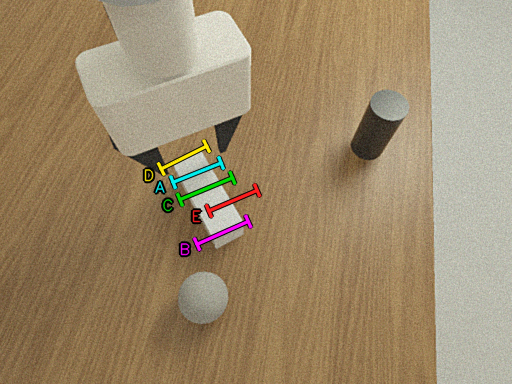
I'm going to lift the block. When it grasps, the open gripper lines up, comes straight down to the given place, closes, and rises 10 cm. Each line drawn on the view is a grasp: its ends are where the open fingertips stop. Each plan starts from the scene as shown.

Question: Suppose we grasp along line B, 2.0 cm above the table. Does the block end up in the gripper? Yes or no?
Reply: Yes

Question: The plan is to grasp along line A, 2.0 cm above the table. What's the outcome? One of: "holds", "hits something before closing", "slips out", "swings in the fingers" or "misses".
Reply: holds
